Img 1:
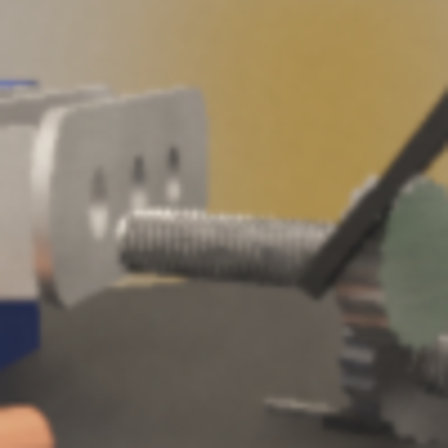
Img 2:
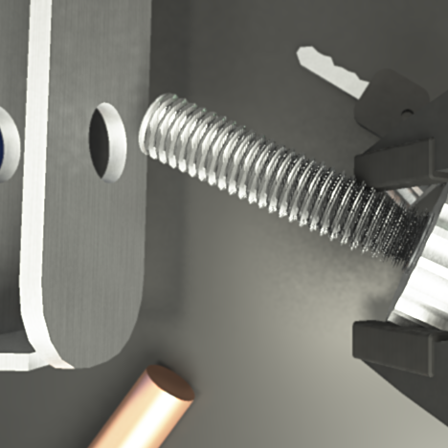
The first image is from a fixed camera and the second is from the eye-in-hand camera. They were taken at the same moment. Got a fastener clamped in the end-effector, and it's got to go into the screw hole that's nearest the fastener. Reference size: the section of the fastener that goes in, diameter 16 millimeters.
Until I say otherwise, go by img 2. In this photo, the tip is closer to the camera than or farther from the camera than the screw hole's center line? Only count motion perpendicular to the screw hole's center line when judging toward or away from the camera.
Farther

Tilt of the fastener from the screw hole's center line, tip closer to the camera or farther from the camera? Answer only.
Farther

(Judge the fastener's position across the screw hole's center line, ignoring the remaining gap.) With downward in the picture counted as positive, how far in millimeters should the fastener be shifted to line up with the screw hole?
+4 mm

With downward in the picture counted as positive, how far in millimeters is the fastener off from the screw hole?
-4 mm
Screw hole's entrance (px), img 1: (98, 203)
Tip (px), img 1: (133, 241)
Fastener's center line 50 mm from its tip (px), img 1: (311, 255)
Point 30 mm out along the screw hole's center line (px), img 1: (224, 205)
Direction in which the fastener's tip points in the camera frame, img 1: [-0.85, -0.07, 0.53]
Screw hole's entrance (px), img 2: (108, 143)
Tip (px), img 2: (157, 123)
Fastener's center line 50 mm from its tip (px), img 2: (350, 211)
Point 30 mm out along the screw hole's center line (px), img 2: (243, 142)
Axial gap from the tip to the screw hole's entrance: 7 mm
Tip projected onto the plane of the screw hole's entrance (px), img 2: (128, 123)
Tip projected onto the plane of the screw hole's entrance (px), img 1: (105, 241)
